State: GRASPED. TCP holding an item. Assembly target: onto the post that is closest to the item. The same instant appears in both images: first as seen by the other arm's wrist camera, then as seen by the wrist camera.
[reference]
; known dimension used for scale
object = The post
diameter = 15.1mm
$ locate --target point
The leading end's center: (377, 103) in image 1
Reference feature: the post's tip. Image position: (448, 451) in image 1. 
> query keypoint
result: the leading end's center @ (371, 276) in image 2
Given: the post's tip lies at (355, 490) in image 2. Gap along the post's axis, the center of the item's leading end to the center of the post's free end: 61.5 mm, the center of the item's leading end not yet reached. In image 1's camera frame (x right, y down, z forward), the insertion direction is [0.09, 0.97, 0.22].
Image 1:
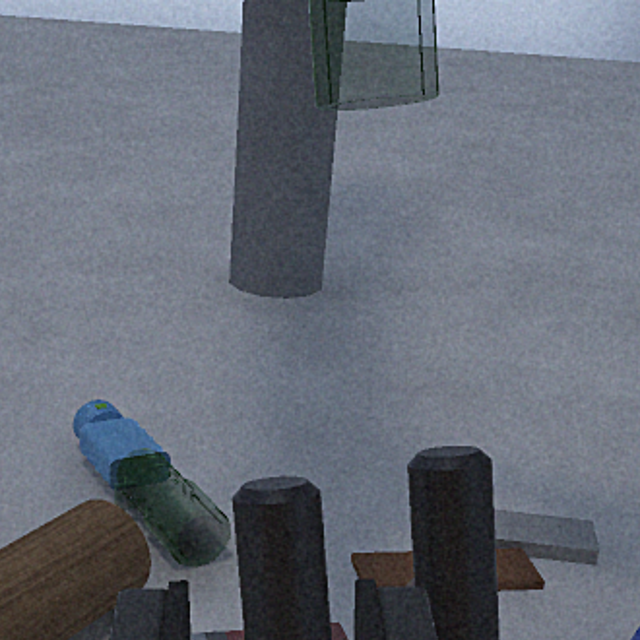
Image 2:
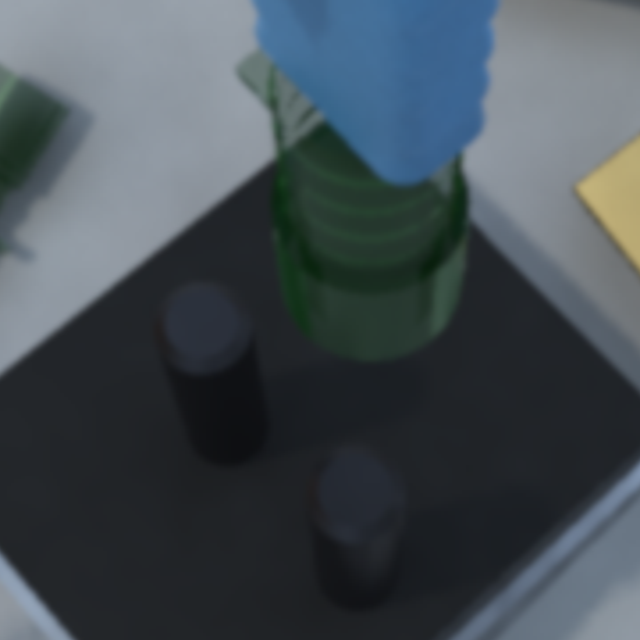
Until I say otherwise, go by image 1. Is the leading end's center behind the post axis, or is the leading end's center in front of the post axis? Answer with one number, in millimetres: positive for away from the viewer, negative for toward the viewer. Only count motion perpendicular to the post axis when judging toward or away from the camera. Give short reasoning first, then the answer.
Image 1: leading end at (377, 103), post at (448, 451)
Image 2: leading end at (371, 276), post at (355, 490)
Let g be the gap along the axis, d the offset away from image 1's camera, and s the offset to the right in image 1
s ≈ -9.1 mm
In image 1 it looks 61.1 mm out along the axis: 0.98 g + 0.18 d = 61.1
In image 2 it looks 2.6 mm across the axis (right is positive): 0.99 d + 0.11 s = 2.6
Solving: g = 61.7 mm, d = 3.6 mm
Answer: +3.6
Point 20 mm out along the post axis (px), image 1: (443, 340)
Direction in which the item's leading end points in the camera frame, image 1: [0.09, 0.97, 0.22]
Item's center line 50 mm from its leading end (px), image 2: (369, 72)
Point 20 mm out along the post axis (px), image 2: (354, 452)
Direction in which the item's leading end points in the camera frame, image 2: [-0.06, 0.36, 0.93]
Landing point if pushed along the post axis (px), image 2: (371, 428)
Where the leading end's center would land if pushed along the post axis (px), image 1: (398, 451)
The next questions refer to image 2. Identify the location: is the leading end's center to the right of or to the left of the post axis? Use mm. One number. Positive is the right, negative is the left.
+2.4
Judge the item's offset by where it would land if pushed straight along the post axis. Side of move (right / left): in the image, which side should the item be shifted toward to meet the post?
Left
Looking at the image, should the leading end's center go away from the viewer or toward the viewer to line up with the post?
Toward
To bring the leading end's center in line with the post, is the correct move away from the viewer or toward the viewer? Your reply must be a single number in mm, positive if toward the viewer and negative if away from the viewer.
+9.5
